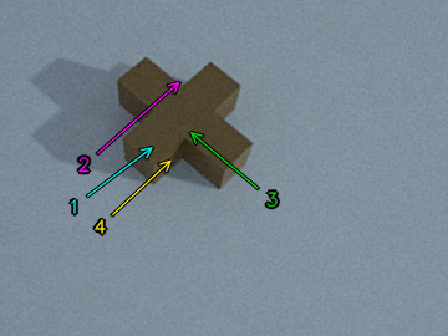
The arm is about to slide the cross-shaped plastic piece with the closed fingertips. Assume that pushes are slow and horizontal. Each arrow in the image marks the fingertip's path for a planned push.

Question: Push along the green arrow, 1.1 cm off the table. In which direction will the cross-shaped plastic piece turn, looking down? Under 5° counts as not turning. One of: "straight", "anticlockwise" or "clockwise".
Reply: straight
